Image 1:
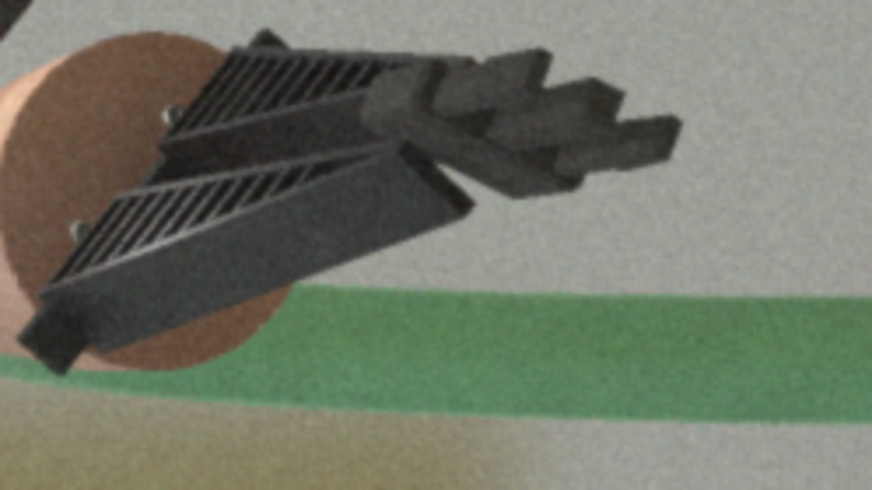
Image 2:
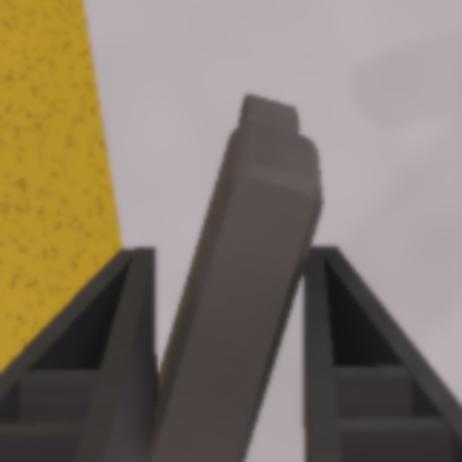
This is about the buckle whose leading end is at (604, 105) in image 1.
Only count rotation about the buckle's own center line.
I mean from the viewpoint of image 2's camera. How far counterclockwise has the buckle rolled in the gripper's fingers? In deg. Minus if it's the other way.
-16.9

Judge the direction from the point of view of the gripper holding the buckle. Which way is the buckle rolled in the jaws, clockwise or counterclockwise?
Clockwise

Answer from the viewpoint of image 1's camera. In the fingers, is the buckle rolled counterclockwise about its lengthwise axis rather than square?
Yes

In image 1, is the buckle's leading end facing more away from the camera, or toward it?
Toward

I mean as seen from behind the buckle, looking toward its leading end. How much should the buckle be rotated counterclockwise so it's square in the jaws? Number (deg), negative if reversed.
16.9
